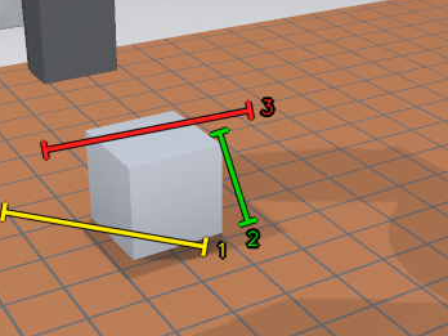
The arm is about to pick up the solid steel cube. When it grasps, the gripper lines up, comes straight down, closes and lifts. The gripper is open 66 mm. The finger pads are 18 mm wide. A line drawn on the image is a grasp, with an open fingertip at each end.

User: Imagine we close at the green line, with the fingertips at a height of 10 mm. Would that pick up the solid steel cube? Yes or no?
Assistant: No
